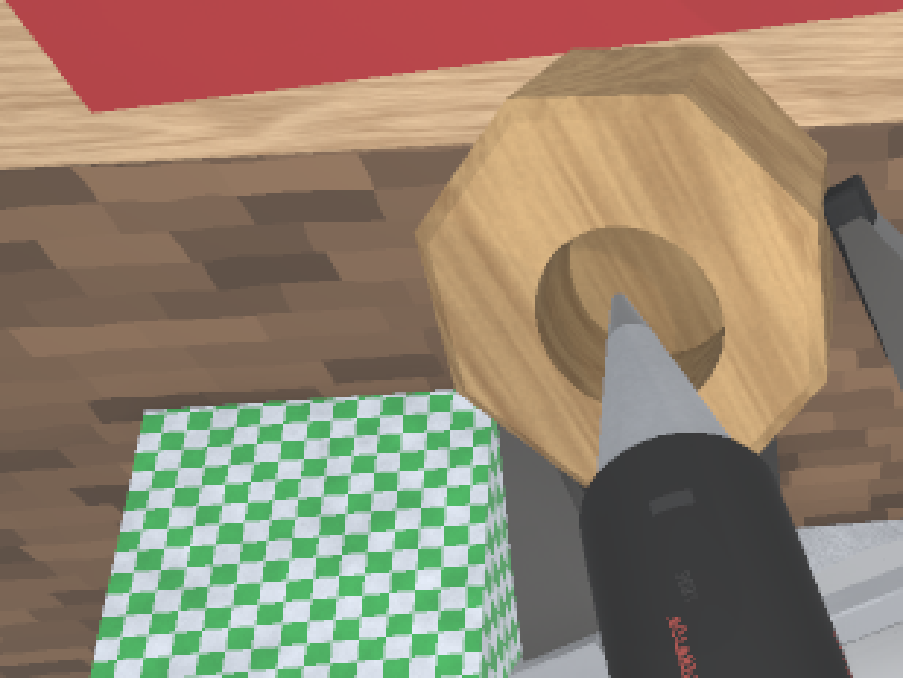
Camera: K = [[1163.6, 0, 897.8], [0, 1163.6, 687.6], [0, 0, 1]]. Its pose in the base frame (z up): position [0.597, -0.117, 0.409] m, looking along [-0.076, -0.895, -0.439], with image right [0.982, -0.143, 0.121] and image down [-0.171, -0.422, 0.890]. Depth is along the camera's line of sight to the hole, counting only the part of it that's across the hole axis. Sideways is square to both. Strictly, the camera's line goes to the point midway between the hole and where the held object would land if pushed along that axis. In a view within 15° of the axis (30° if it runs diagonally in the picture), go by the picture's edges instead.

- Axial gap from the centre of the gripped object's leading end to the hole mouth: 22 mm
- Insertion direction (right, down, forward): [-0.02, -0.60, 0.80]
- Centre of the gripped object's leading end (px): [619, 301]
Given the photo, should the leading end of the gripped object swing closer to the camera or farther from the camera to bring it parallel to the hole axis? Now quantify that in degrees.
Farther, 1 deg
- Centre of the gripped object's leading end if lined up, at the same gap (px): [598, 390]
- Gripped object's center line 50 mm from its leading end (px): [710, 610]
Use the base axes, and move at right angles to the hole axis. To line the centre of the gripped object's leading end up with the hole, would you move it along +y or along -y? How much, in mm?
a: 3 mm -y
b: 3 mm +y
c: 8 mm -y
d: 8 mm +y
c
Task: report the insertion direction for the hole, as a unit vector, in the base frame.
[0.02, -0.46, -0.89]
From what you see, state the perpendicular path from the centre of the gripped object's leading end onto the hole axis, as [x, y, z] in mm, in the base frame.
[-5.7, -8.3, 4.2]
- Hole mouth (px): [630, 323]
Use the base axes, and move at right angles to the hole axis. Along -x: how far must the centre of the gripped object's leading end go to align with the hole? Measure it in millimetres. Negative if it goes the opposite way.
6
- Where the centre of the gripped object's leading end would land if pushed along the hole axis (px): [650, 242]
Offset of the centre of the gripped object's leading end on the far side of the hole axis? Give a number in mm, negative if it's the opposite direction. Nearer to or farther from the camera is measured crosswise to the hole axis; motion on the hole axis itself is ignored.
-11
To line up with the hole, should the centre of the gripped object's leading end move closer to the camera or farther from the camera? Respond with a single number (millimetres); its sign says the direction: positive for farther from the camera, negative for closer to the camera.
11
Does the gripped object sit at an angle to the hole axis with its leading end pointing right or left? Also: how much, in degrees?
Left, 20 deg
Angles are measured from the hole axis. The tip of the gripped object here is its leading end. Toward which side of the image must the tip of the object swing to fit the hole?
Right
